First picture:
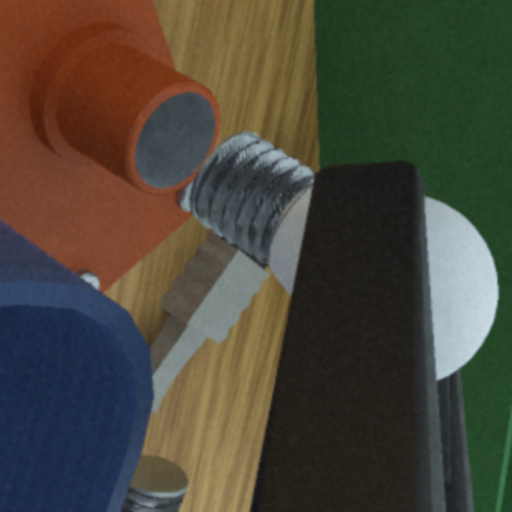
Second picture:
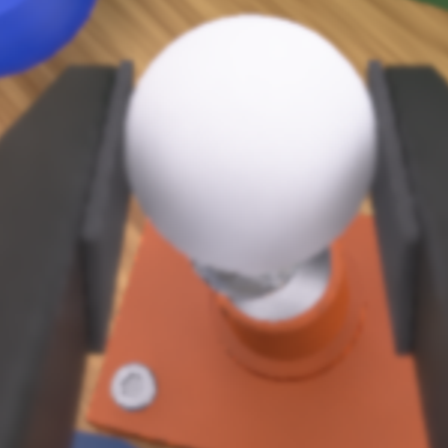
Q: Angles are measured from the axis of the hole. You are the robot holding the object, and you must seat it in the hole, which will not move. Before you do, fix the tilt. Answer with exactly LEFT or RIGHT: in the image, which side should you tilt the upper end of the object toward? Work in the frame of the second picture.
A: LEFT
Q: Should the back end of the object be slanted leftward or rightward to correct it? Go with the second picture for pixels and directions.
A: It should be slanted leftward.
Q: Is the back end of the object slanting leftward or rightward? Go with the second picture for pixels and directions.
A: It slants rightward.
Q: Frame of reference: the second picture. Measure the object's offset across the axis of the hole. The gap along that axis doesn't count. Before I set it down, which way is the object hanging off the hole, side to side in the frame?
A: Left
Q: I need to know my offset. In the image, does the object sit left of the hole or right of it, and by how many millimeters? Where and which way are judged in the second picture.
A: Left of it, 2.3 mm
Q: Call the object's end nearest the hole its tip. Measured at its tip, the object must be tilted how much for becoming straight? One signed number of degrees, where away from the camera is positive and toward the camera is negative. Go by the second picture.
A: -3°
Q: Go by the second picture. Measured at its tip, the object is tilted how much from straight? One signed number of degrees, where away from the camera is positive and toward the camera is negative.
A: +3°
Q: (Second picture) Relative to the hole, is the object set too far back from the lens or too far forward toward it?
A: Too far forward toward the lens, 0.6 mm.
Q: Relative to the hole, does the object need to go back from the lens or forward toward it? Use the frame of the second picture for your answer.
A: Back from the lens, 0.6 mm.
